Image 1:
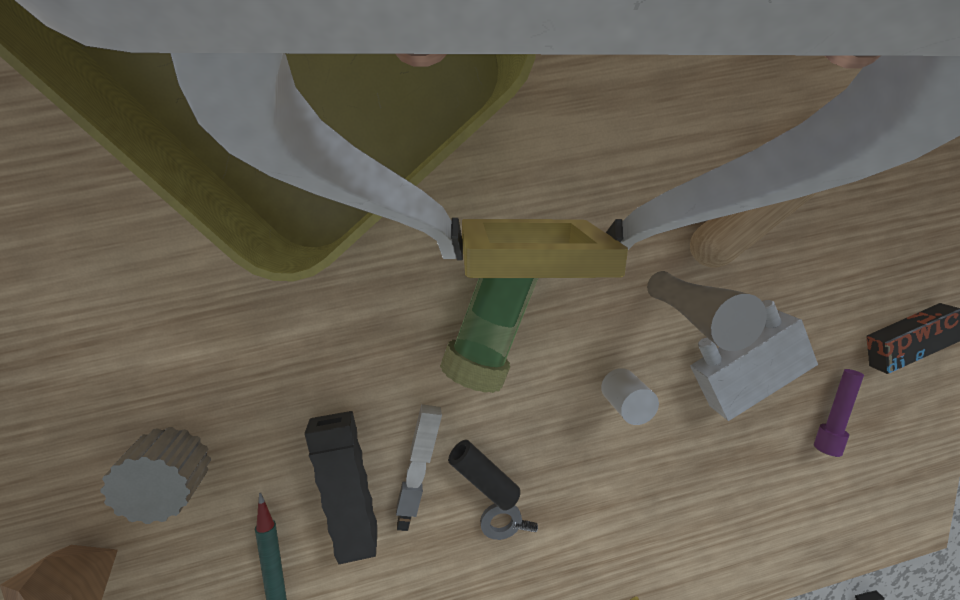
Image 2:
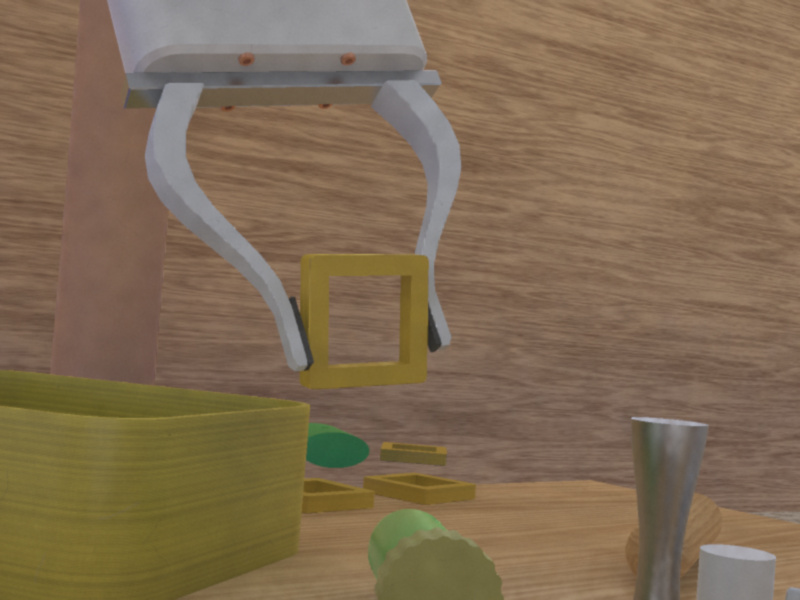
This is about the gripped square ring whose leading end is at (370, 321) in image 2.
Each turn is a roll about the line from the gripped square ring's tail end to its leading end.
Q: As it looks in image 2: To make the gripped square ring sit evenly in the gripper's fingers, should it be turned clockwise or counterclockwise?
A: Counterclockwise
